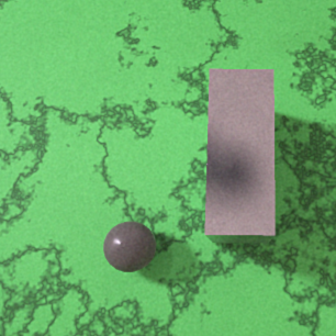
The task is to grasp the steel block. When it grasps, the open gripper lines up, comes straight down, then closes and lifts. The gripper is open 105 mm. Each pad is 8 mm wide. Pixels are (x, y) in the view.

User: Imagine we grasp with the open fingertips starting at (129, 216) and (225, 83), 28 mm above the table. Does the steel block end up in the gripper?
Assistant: No
